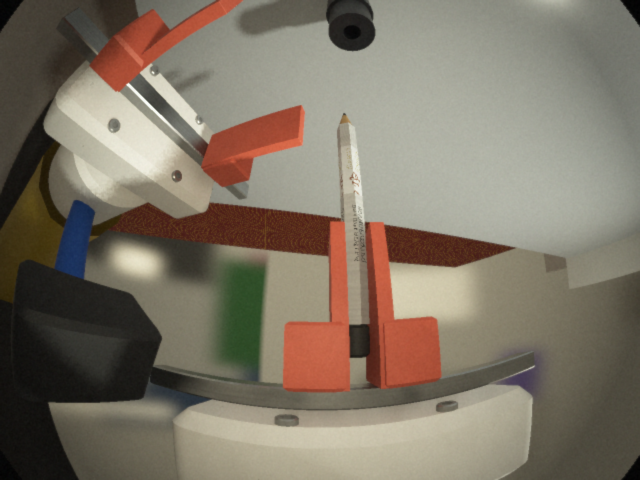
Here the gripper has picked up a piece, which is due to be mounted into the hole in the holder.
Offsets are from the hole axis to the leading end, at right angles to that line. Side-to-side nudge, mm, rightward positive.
5.5 mm
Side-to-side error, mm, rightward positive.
-5.5 mm
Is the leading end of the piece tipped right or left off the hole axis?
Left
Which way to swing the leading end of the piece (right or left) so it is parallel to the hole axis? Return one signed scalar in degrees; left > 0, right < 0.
-3
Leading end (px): (344, 113)
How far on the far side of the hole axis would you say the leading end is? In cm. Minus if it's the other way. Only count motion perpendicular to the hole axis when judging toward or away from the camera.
2.63
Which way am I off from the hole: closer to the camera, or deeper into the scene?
Deeper into the scene.
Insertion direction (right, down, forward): [0.05, -0.95, 0.30]
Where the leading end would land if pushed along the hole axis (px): (343, 74)
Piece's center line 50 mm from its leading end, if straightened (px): (344, 213)
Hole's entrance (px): (352, 32)
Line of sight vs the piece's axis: 39°
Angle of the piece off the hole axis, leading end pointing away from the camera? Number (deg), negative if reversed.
3
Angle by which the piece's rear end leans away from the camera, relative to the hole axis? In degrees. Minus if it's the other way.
-3
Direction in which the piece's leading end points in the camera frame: [0.00, -0.94, 0.35]
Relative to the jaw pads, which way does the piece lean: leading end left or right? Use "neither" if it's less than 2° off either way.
neither
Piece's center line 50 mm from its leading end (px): (351, 210)
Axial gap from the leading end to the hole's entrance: 3.32 cm
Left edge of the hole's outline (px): (343, 32)
